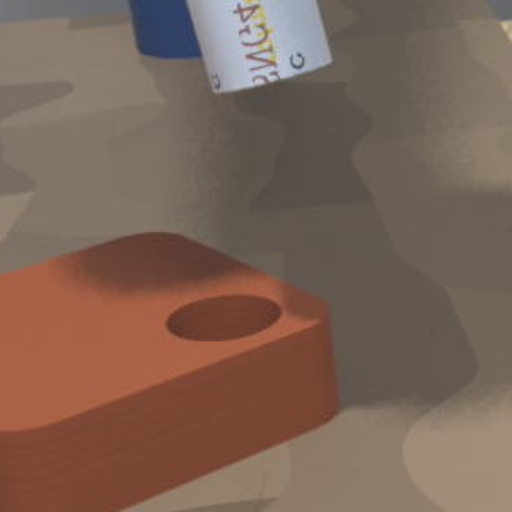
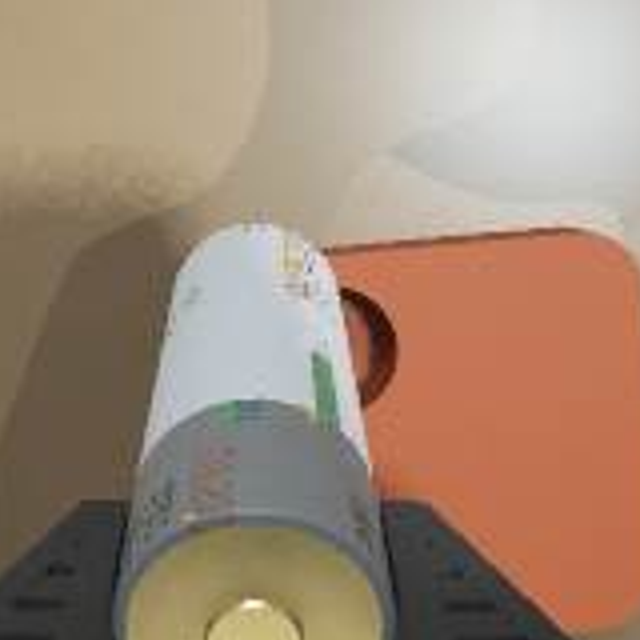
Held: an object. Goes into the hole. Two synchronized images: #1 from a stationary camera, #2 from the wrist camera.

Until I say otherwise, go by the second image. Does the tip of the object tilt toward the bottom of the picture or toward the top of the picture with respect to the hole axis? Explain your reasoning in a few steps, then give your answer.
Tip at (255, 302)
50 mm back along its center line: (254, 499)
If it were straight, that would be at (216, 370)
The difference has a component of 132.2 px toward the bottom of the picture
At about 11.31 px/mm, that's 132.2 / 11.31 = 11.7 mm
Its tail end leans asin(11.7 / 50) = 14° that way, so its tip points toward the top of the picture
=> up
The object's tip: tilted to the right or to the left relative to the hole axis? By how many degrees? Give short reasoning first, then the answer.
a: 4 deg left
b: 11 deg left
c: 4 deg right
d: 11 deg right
Tip at (255, 302)
50 mm back along its center line: (254, 499)
If it were straight, that would be at (216, 370)
The difference has a component of 37.1 px to the right
At about 11.58 px/mm, that's 37.1 / 11.58 = 3.2 mm
Its tail end leans asin(3.2 / 50) = 4° that way, so its tip points to the left
=> a
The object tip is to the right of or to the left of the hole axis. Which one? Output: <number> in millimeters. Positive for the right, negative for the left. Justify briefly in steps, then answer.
Tip at (255, 302), hole at (332, 352)
Gap along the axis ≈ 46.0 mm
Pushed straight in, it lands at (274, 270)
Its miss has a component of 58.3 px to the left
Scale that way ≈ 6.01 px/mm
Offset = 58.3 / 6.01 = 9.7 mm
=> -9.7
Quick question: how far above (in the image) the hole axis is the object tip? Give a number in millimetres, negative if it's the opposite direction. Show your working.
Tip at (255, 302), hole at (332, 352)
Gap along the axis ≈ 46.0 mm
Pushed straight in, it lands at (274, 270)
Its miss has a component of 81.2 px toward the top of the picture
Scale that way ≈ 5.96 px/mm
Offset = 81.2 / 5.96 = 13.6 mm
=> +13.6
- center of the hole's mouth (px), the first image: (223, 317)
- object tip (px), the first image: (273, 78)
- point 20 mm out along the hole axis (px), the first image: (209, 217)
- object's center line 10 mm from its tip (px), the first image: (256, 19)
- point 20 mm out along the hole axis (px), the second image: (331, 373)
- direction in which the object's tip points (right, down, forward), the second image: [0.01, -0.42, 0.91]
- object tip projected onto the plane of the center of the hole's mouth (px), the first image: (302, 325)
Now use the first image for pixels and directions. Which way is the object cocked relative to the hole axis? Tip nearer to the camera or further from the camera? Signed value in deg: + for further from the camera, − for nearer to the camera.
-11
